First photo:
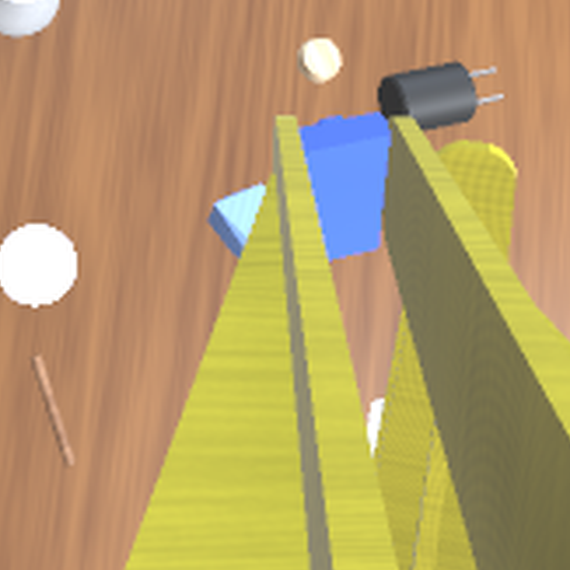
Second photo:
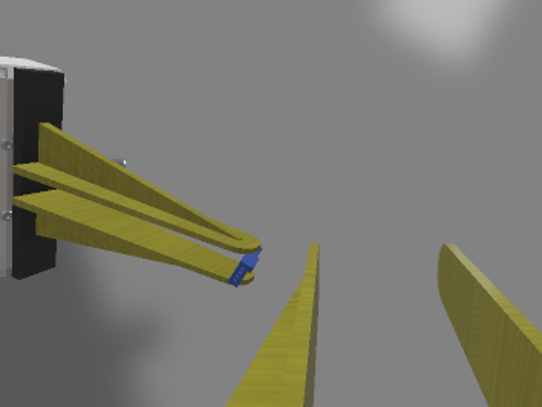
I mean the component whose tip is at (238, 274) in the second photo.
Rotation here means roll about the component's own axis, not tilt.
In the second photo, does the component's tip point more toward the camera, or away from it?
Toward
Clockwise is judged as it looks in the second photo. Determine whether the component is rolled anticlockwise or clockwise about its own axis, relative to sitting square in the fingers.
Clockwise
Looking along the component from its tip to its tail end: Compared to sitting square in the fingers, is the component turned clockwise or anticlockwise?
Clockwise
